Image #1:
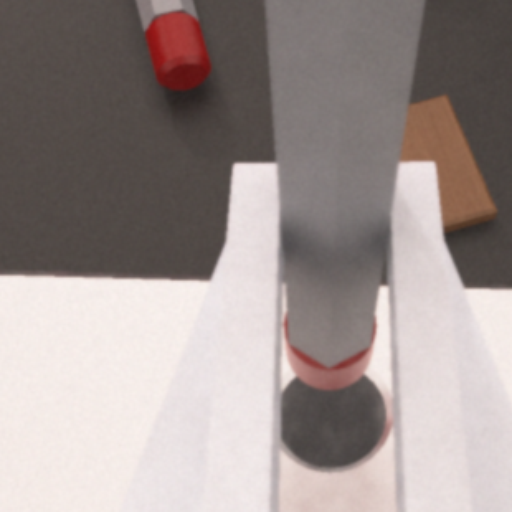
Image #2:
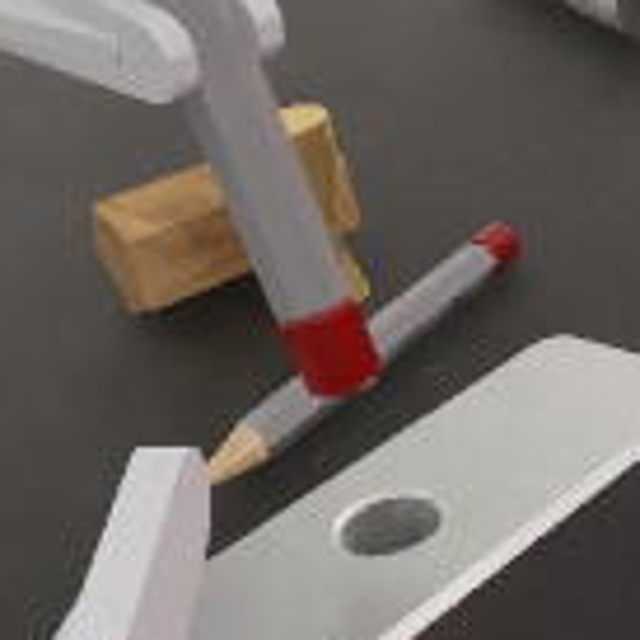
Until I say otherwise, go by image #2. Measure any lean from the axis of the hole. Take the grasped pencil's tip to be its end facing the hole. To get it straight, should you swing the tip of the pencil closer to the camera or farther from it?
farther
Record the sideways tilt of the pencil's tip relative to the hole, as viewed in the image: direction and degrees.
Right, 6°
